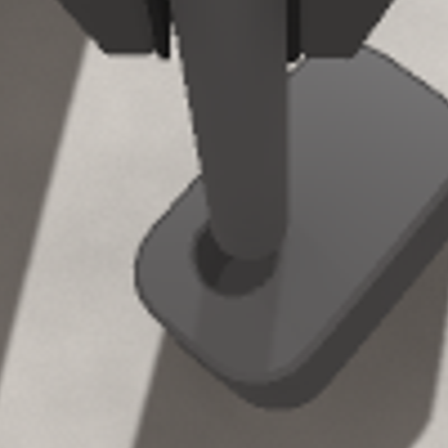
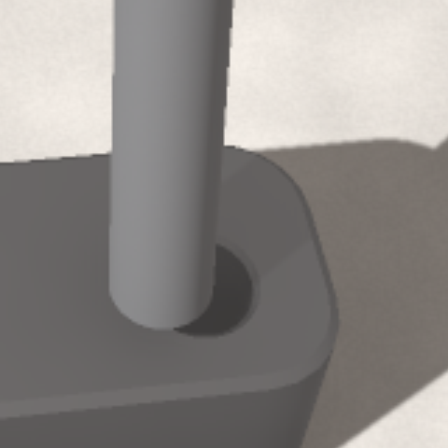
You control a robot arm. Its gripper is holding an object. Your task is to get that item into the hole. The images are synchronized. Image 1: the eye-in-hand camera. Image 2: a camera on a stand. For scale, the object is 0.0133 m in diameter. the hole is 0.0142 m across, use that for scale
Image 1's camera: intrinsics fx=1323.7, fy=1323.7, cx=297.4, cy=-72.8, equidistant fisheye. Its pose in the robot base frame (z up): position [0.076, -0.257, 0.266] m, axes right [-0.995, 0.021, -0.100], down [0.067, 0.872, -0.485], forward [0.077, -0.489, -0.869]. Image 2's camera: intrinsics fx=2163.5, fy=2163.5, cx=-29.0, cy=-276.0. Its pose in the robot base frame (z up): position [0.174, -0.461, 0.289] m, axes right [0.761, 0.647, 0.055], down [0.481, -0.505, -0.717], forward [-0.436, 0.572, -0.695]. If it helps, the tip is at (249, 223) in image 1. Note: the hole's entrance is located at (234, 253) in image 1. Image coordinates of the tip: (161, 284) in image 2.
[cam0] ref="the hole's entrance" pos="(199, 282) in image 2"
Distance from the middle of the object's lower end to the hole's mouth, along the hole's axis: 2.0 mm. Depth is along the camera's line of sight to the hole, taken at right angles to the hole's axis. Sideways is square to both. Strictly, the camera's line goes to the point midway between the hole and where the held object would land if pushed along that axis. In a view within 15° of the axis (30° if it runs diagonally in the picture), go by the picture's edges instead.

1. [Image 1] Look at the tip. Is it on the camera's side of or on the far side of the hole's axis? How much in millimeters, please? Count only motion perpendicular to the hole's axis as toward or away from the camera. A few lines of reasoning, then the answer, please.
Image 1: tip at (249, 223), hole at (234, 253)
Image 2: tip at (161, 284), hole at (199, 282)
Let g be the gap along the axis, d the offset away from image 1's camera, and s the offset to the right in image 1
s ≈ 4.7 mm
In image 1 it looks 3.3 mm out along the axis: 0.3 g + 0.95 d - 0.03 s = 3.3
In image 2 it looks -1.5 mm out along the axis: 0.54 g - 0.84 d - 0.02 s = -1.5
Solving: g = 2.0 mm, d = 3.0 mm
Answer: Far side, 3.0 mm
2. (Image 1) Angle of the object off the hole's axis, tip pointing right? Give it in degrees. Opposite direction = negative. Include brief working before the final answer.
Tip at (249, 223)
50 mm back along its center line: (239, 119)
If it were straight, that would be at (201, 122)
The difference has a component of 35.5 px right
At about 7.21 px/mm, that's 35.5 / 7.21 = 4.9 mm
Its back end leans asin(4.9 / 50) = 6° that way, so its tip points left
Answer: -6
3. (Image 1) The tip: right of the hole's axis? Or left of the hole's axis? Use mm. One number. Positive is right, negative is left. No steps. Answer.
4.7
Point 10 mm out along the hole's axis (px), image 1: (225, 237)
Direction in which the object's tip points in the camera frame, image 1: [-0.01, 0.49, 0.87]
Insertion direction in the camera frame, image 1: [0.10, 0.48, 0.87]
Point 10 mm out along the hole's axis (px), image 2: (209, 239)
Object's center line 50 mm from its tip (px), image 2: (172, 21)
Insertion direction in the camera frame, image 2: [-0.05, 0.72, 0.69]
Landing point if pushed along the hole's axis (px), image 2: (159, 292)
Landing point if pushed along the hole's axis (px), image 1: (251, 226)
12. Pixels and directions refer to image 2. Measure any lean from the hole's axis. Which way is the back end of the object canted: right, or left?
It's canted left.
